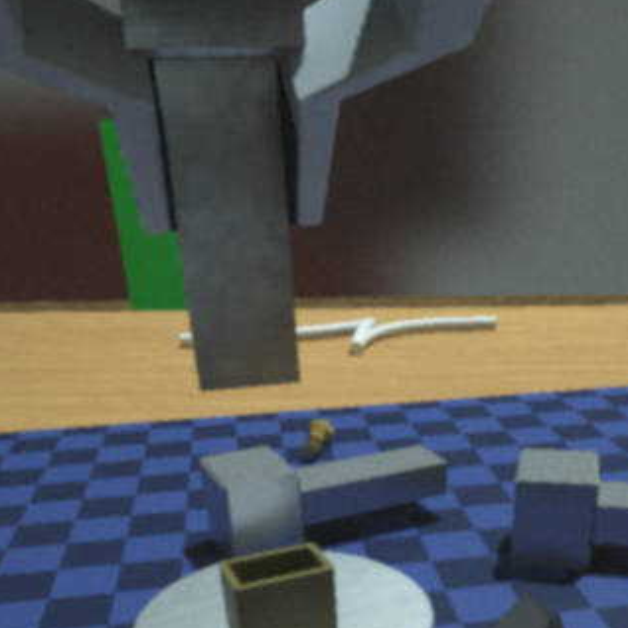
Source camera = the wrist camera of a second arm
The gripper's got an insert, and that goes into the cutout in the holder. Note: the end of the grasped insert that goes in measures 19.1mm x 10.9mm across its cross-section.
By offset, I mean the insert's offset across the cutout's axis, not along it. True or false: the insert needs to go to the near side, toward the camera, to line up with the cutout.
False

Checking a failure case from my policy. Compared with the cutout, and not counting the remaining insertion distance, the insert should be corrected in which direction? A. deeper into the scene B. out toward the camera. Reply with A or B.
A

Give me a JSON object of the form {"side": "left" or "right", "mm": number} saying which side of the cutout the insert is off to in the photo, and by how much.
{"side": "left", "mm": 1.6}

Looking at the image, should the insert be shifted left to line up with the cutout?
No

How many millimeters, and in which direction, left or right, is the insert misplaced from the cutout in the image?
1.6 mm, left
